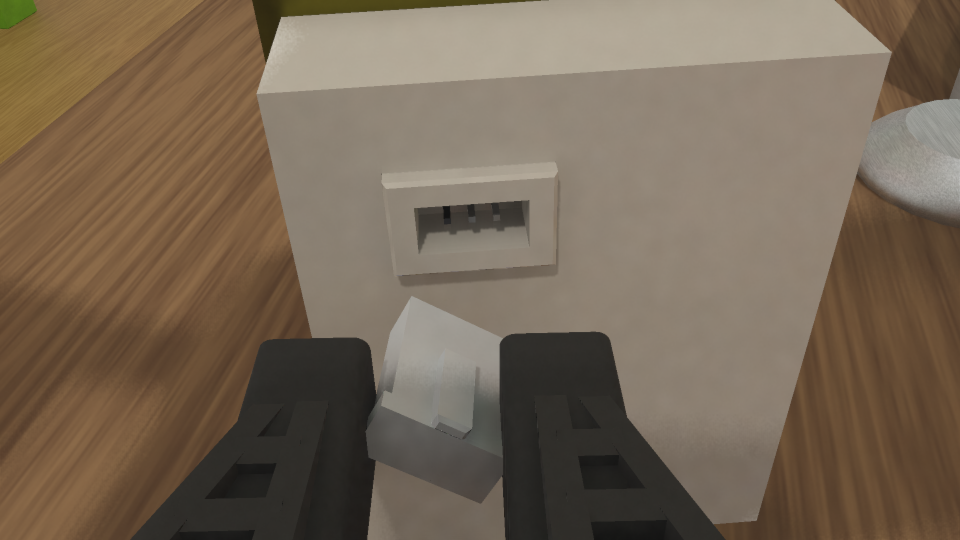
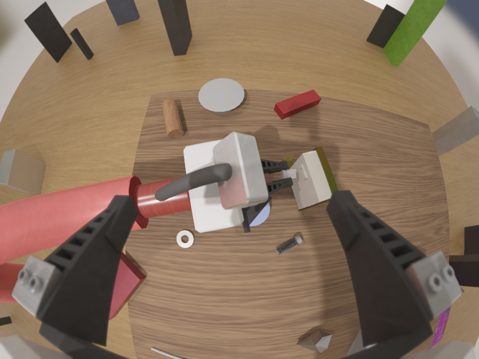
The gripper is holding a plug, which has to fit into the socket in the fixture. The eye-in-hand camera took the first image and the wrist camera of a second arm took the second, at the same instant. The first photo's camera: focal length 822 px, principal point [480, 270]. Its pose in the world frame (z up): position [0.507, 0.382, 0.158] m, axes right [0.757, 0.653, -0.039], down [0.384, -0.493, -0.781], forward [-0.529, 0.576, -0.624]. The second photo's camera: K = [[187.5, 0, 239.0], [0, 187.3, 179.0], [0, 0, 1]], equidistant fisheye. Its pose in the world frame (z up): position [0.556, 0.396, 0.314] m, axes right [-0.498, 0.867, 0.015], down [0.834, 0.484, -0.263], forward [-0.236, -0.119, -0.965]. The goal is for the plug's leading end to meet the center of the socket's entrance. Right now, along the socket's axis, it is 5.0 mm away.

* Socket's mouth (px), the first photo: [472, 228]
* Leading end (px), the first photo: [447, 334]
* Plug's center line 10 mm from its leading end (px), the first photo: [440, 395]
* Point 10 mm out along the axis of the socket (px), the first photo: [479, 292]
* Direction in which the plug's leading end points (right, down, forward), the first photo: [0.03, -0.49, 0.87]
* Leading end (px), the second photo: [295, 173]
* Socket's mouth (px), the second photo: [302, 172]
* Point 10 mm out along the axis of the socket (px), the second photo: [294, 174]
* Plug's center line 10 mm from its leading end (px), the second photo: [288, 174]
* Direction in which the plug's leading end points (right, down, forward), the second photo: [0.97, -0.11, 0.21]
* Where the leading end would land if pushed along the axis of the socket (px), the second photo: [298, 172]
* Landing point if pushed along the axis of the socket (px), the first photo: [445, 302]
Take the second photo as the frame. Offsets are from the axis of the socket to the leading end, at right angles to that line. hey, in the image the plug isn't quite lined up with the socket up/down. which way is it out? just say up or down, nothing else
up
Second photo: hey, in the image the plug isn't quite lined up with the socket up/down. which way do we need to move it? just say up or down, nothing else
down
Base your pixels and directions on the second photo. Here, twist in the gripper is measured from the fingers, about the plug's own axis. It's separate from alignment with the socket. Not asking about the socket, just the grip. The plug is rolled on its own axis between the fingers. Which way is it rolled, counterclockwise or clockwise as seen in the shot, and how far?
Clockwise, 29°
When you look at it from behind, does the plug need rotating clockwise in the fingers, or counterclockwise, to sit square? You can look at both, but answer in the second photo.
counterclockwise
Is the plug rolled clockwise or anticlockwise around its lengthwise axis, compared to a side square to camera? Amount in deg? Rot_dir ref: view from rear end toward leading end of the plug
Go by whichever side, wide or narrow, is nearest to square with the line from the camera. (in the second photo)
Unclear from this view: somewhere between 55 degrees clockwise and 1 degree clockwise. I'd look again from closer, or from another side.
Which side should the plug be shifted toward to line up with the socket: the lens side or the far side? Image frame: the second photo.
the lens side
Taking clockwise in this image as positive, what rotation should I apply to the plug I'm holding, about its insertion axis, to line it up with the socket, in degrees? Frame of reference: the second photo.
-31°
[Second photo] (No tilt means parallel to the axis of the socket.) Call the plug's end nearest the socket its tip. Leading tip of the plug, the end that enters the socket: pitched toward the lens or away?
Away
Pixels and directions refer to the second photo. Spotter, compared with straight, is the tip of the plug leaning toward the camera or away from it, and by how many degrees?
Away from the camera, 8°
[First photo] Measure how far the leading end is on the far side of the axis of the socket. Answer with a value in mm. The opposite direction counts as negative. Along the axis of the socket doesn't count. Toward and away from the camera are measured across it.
9
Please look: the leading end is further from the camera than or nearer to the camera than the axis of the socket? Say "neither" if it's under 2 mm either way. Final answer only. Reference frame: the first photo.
Further
